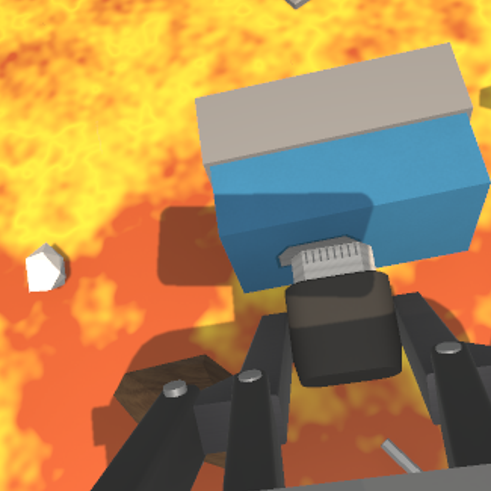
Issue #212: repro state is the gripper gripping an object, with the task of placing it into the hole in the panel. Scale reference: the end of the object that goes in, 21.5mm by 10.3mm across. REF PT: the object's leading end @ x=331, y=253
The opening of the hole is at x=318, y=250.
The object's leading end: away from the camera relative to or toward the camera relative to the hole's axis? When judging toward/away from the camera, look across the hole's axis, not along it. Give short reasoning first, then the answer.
Tip at x=331, y=253, hole at x=318, y=250
Gap along the axis ≈ 4.5 mm
Pushed straight in, it lands at x=327, y=238
Its miss has a component of 9.4 px toward the camera
Scale that way ≈ 1.63 px/mm
Offset = 9.4 / 1.63 = 5.8 mm
Answer: Toward
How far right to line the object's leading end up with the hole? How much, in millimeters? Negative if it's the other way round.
-3.2
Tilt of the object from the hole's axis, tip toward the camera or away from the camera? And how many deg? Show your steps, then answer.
Tip at x=331, y=253
30 mm back along its center line: x=348, y=361
If it were straight, that would be at x=353, y=359
The difference has a component of 1.3 px away from the camera
At about 1.13 px/mm, that's 1.3 / 1.13 = 1.2 mm
Its rear end leans asin(1.2 / 30) = 2° that way, so its tip points toward the camera
Answer: Toward, 2°
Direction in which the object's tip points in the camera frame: [-0.10, -0.92, 0.38]
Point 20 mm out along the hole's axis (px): x=331, y=316
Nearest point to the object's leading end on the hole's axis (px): x=321, y=264
